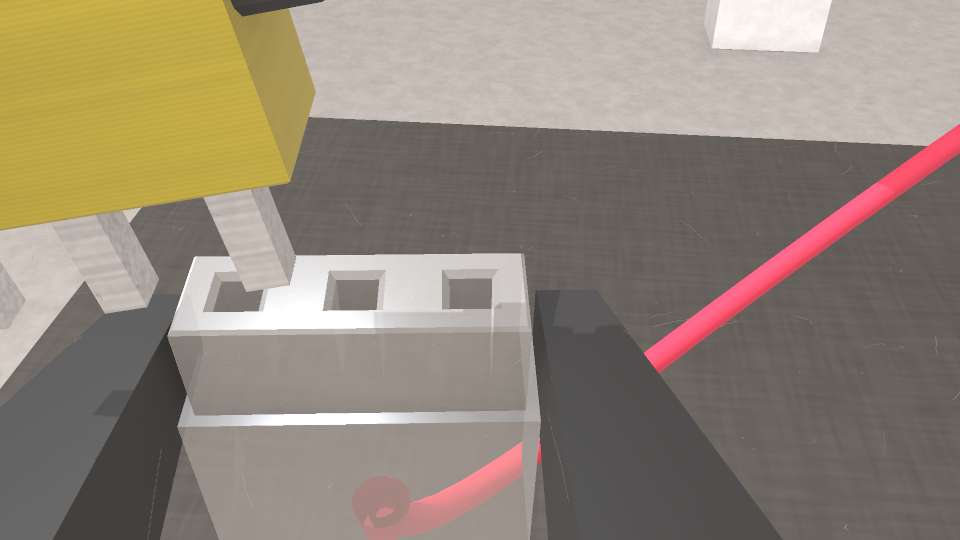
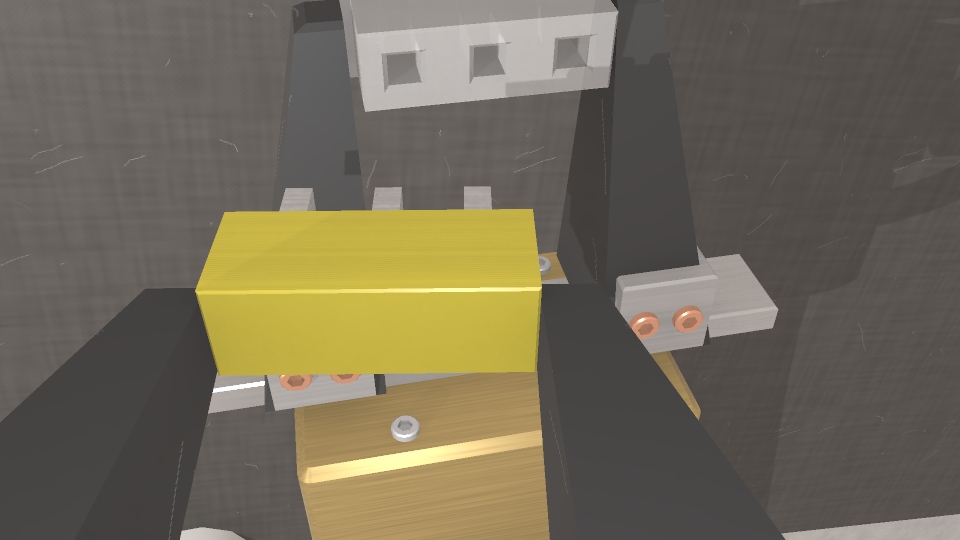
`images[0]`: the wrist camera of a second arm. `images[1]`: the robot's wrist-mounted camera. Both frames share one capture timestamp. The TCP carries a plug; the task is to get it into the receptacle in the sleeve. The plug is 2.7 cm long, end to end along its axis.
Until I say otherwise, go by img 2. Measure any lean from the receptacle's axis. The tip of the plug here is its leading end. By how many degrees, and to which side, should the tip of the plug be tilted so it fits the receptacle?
9° to the left

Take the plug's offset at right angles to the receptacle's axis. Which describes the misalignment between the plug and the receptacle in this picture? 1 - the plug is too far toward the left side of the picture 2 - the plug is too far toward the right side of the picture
1

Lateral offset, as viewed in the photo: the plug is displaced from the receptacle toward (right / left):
Left

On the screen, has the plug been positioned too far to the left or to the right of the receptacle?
It has been positioned too far to the left.

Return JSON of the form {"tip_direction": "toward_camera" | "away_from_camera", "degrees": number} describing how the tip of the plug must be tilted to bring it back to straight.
{"tip_direction": "toward_camera", "degrees": 6}

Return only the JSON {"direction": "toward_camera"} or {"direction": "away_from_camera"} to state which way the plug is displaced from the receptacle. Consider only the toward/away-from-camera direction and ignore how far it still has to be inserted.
{"direction": "away_from_camera"}
